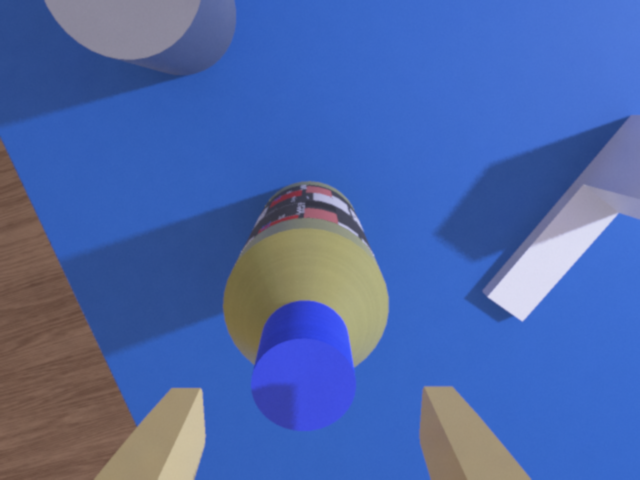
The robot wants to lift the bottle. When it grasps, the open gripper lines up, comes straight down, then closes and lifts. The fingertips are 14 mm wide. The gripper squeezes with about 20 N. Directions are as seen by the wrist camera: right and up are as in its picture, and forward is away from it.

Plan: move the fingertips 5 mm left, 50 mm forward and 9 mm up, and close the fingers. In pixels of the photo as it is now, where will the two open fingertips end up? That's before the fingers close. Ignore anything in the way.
(225, 327) and (371, 327)

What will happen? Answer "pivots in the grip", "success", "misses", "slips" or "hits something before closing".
success

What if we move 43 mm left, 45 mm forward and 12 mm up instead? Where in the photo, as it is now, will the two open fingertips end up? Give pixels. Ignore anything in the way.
(104, 323) and (255, 323)

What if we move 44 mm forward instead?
(238, 361) and (390, 360)

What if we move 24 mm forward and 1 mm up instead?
(226, 377) and (401, 376)
